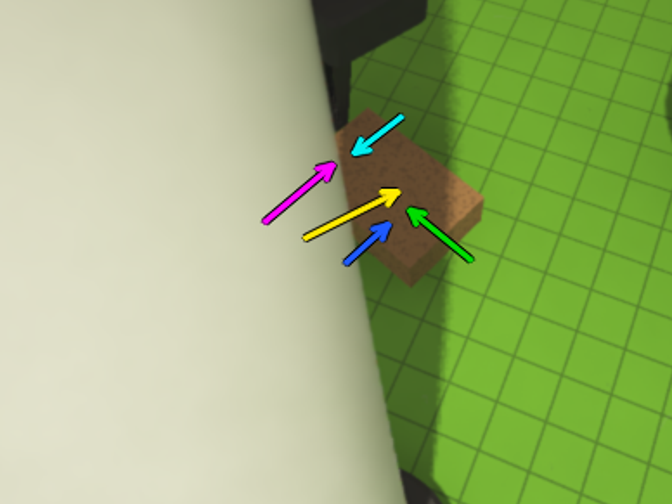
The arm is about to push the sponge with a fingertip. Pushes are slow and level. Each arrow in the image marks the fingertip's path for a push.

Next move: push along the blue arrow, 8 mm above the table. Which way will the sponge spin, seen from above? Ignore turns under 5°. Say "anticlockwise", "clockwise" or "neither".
anticlockwise
